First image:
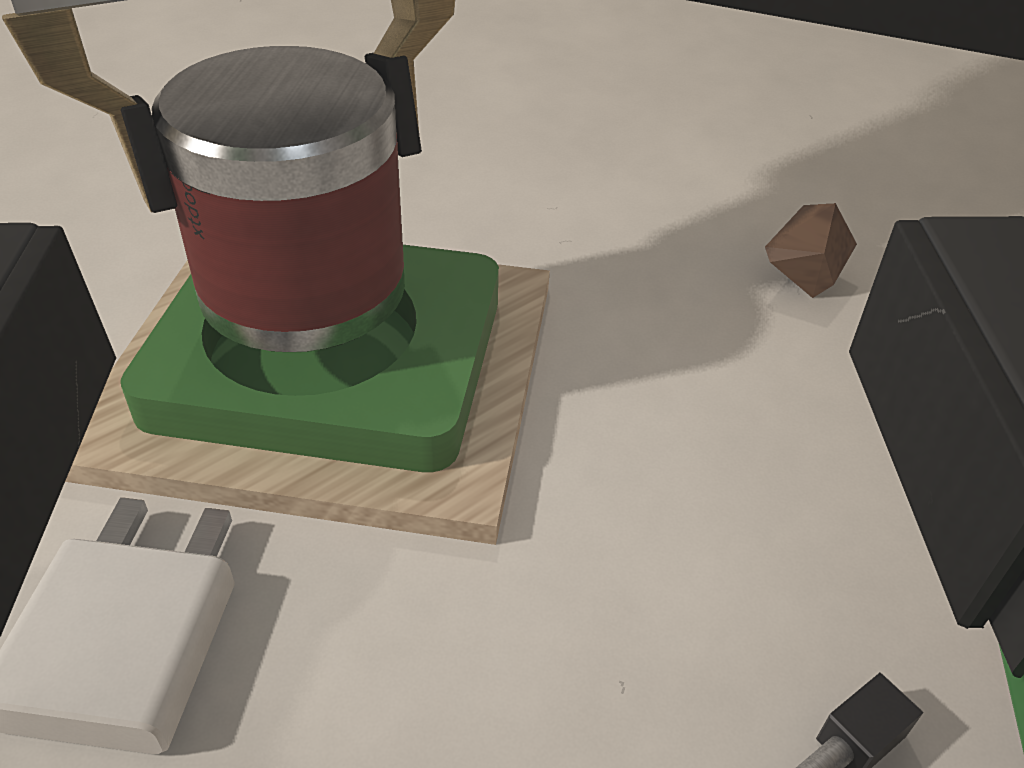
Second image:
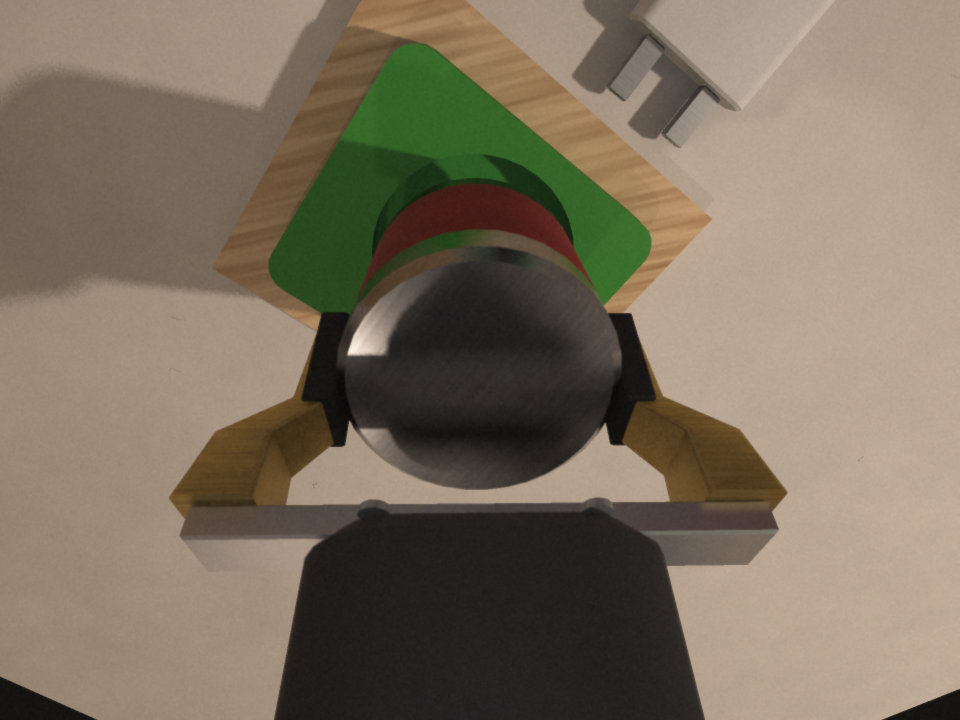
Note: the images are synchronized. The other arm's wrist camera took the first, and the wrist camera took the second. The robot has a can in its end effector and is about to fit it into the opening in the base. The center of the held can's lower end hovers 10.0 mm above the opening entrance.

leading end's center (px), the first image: (304, 290)
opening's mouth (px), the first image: (310, 321)
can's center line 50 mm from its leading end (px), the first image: (279, 127)
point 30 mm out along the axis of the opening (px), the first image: (297, 234)
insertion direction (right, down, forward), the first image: [-0.03, 0.72, 0.69]
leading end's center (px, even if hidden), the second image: (474, 277)
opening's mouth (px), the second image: (473, 259)
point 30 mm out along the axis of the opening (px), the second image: (476, 299)
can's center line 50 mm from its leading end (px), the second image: (479, 365)
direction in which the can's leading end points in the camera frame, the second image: [-0.03, -0.49, 0.87]
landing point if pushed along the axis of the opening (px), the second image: (473, 265)
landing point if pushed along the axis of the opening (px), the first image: (308, 318)
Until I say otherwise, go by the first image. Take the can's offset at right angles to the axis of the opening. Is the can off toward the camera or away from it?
away
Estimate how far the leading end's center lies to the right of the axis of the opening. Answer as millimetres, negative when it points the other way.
-0.5
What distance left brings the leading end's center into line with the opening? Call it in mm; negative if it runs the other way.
-0.5
